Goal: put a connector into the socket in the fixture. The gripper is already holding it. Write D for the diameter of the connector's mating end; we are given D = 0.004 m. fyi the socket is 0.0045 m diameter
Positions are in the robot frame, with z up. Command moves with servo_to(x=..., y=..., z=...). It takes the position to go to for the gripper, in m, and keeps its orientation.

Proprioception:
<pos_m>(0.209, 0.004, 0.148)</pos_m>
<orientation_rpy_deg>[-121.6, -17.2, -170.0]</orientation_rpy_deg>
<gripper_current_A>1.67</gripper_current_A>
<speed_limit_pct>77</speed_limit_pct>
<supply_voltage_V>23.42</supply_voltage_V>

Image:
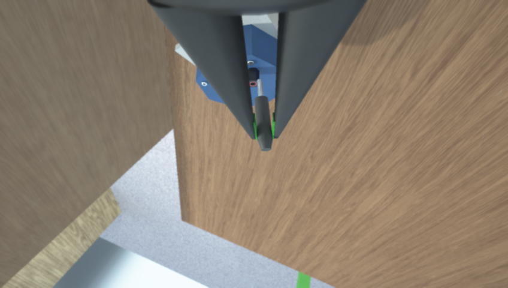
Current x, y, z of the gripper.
(0.209, 0.004, 0.148)

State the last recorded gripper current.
1.67 A
